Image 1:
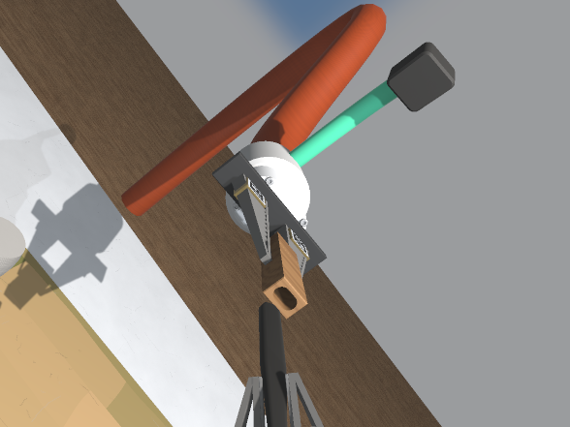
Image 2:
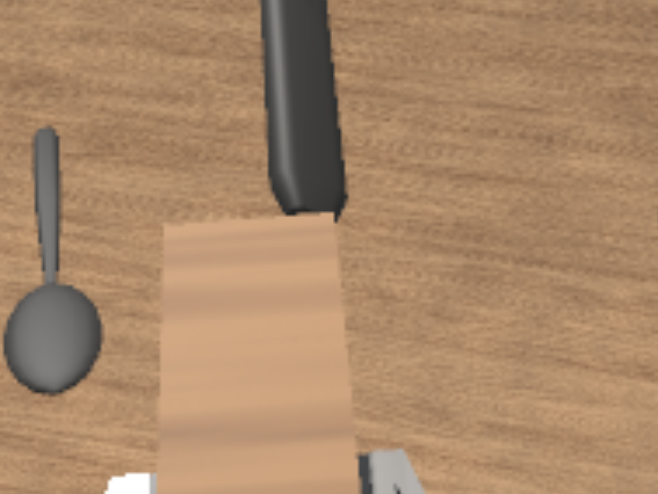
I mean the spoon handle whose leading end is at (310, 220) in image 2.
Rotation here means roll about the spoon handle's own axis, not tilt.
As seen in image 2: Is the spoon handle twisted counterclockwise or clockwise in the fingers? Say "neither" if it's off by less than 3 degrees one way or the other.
Counterclockwise
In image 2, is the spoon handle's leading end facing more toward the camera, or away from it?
Toward
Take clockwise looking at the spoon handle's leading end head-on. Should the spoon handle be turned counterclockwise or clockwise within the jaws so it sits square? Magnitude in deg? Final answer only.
26.1 degrees clockwise
